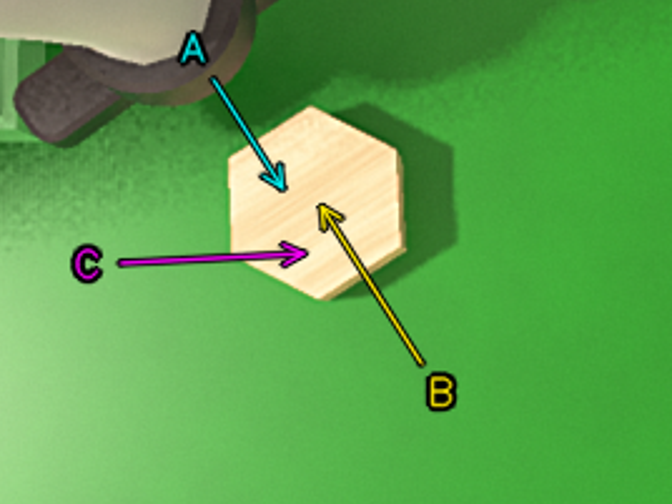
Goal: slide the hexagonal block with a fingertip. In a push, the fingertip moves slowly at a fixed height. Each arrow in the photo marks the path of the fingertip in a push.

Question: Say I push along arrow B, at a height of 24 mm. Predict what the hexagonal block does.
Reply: It slides along with almost no turn.
